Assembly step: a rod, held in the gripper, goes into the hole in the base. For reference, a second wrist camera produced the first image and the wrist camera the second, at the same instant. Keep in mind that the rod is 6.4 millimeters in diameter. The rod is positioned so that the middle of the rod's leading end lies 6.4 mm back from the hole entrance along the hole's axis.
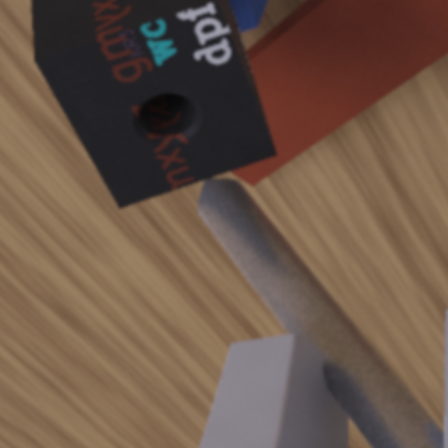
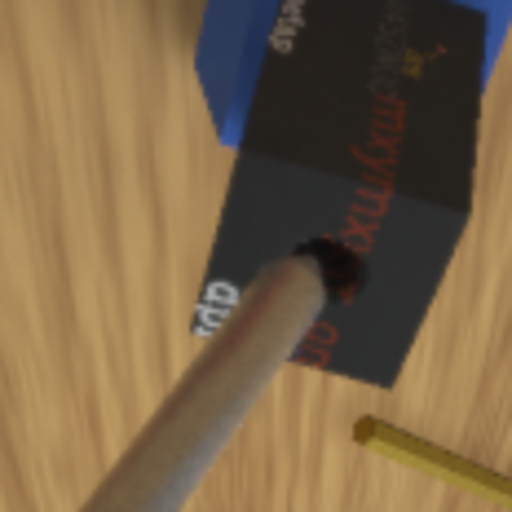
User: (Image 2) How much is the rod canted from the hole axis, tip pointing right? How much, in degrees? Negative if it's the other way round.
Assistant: +17

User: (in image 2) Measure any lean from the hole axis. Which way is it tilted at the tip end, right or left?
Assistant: right

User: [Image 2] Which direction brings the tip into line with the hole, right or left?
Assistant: Right

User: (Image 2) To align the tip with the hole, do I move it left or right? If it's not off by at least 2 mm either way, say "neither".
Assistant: neither

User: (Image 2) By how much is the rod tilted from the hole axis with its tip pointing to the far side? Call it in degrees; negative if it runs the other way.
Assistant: 0

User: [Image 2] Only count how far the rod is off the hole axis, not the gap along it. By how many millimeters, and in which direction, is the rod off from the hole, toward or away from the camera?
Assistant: 7.1 mm toward the camera
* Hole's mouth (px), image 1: [168, 118]
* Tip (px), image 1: [208, 183]
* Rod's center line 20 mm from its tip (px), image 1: [280, 276]
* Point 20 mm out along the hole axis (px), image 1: [189, 229]
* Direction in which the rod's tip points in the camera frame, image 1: [-0.53, -0.52, 0.67]
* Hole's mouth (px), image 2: [324, 270]
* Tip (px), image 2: [310, 261]
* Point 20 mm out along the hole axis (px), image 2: [290, 429]
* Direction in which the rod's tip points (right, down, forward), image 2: [0.55, -0.62, 0.56]
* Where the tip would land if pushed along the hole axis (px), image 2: [320, 214]
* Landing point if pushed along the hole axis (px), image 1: [201, 151]
